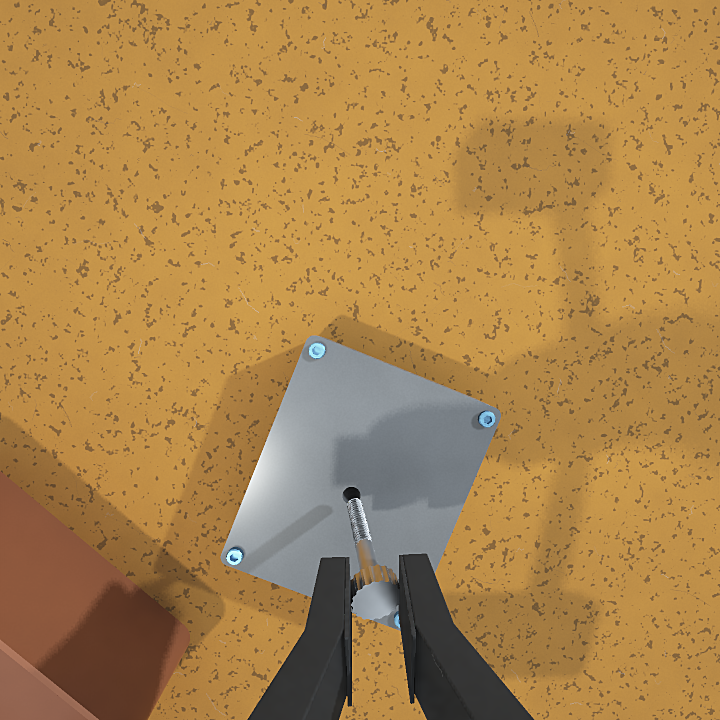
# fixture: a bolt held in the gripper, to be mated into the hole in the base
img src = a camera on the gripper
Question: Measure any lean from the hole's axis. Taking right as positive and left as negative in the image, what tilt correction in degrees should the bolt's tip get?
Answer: 9°

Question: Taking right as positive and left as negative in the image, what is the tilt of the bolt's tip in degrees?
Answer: -9°

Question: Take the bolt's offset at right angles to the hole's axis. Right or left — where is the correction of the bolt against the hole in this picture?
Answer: Left

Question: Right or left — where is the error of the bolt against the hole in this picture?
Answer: Right

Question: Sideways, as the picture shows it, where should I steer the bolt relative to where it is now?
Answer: Further left

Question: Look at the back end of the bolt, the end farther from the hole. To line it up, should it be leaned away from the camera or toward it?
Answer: Toward it
